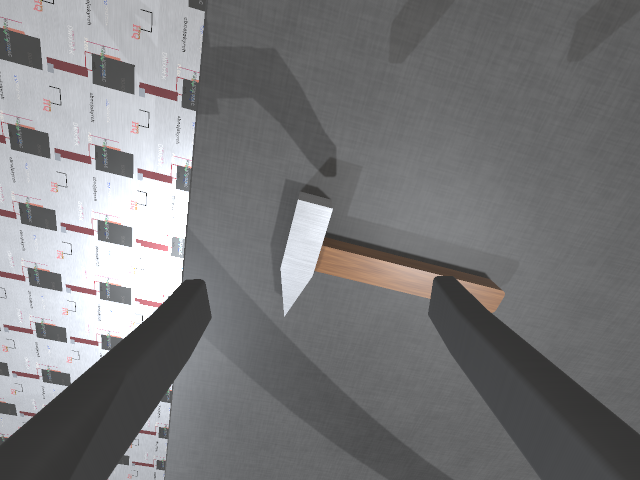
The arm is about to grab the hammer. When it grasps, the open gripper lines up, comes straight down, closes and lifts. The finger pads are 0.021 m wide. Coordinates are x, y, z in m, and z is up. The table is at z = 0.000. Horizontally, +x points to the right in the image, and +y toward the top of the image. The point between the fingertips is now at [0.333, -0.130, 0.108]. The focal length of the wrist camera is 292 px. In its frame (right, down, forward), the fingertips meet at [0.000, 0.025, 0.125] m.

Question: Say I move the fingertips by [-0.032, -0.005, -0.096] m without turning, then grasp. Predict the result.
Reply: It's held firmly, and lifts cleanly.

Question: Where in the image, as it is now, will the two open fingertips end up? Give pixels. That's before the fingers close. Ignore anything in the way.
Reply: [210, 232] and [339, 231]

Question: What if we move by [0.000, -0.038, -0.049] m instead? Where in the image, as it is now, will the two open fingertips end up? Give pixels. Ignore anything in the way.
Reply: [244, 306] and [394, 304]

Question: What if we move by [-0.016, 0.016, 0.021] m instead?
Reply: [132, 295] and [410, 291]

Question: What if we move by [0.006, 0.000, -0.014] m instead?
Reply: [232, 283] and [433, 280]

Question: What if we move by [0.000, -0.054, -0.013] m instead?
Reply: [231, 370] and [407, 367]
